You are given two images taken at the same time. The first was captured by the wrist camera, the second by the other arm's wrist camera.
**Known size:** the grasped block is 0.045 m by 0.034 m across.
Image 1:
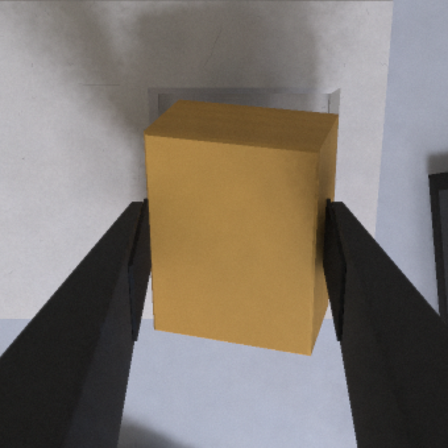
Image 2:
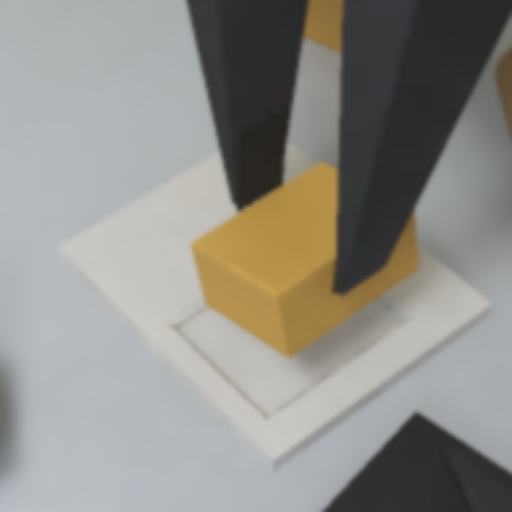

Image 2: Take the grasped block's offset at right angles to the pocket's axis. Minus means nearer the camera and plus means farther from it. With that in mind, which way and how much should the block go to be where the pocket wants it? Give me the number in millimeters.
-1 mm
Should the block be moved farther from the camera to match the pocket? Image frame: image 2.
No
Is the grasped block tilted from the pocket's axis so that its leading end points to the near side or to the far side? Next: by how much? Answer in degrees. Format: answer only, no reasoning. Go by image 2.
near side, 11°
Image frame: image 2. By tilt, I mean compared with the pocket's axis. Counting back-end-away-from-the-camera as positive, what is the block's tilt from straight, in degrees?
11 degrees
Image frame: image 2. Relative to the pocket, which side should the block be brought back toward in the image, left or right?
Left
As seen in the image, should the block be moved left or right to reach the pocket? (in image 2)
Left
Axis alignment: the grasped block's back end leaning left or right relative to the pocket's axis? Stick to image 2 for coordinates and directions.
left
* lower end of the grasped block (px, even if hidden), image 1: [256, 204]
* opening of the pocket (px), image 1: [243, 197]
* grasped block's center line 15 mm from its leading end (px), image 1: [237, 235]
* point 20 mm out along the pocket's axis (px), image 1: [244, 237]
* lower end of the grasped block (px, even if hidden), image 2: [311, 288]
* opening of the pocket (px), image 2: [290, 318]
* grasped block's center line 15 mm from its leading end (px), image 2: [303, 242]
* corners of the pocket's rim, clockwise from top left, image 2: [175, 321], [310, 235], [405, 315], [268, 411]
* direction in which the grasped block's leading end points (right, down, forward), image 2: [0.20, 0.69, 0.69]
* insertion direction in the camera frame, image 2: [0.02, 0.54, 0.84]
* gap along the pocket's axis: 12 mm
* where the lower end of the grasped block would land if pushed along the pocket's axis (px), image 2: [307, 317]
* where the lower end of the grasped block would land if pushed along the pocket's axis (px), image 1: [255, 182]
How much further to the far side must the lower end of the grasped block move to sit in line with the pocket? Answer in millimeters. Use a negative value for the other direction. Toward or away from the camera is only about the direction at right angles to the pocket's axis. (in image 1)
4
